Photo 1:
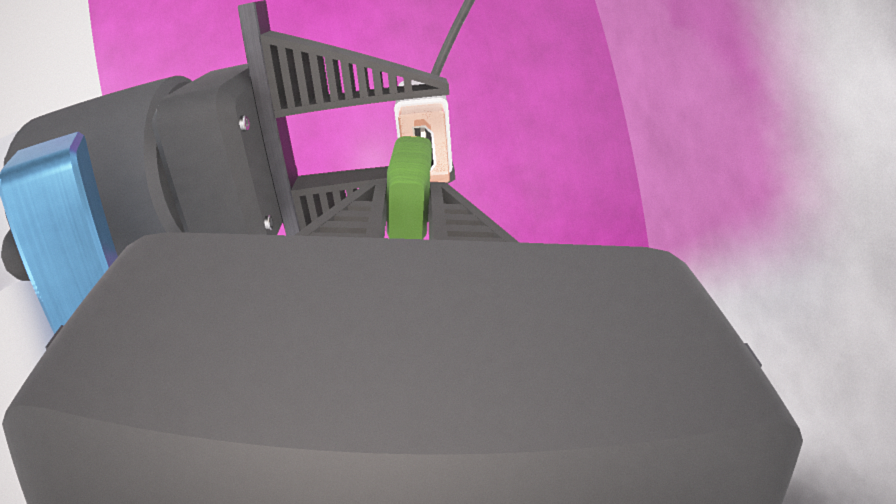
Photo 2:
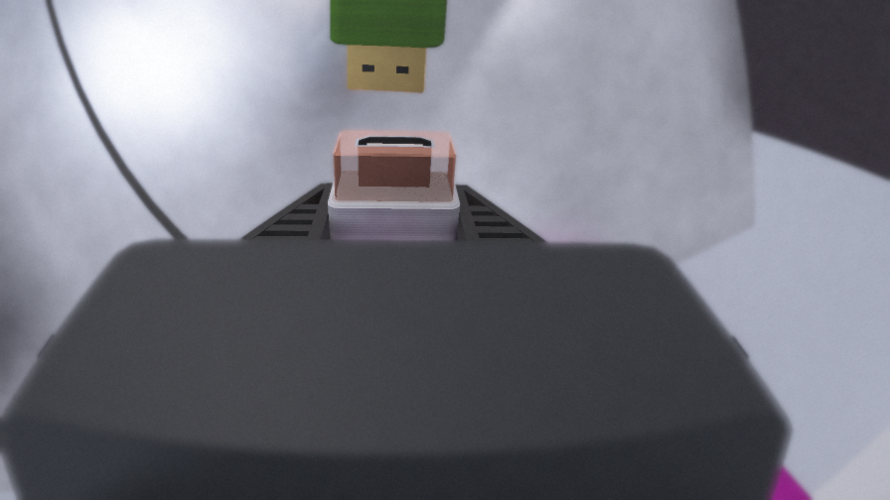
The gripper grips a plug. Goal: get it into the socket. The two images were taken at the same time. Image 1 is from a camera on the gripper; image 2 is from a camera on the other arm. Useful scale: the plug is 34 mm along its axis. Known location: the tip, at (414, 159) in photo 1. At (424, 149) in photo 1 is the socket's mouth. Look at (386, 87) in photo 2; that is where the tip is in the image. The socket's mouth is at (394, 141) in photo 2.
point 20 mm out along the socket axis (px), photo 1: (425, 174)
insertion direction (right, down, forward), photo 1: [-0.04, -0.52, 0.85]
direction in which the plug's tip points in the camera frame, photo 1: [0.01, -0.52, 0.85]
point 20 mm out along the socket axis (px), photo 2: (397, 42)
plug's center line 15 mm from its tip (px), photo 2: (388, 8)
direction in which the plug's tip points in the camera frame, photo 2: [-0.06, 0.81, 0.58]
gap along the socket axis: 12 mm
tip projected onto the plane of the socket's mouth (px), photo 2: (385, 146)
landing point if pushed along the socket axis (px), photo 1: (414, 145)
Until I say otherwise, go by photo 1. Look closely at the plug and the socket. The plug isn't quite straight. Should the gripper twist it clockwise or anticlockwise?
anticlockwise
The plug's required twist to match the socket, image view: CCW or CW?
CCW
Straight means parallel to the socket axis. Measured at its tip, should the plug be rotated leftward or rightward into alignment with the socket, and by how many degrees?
Leftward, 2.7°
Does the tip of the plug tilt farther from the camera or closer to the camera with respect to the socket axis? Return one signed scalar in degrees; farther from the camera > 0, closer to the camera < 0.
-0.1
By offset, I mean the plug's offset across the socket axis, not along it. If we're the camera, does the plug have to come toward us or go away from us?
away from us
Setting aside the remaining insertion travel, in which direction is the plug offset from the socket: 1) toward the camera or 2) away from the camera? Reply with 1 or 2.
1
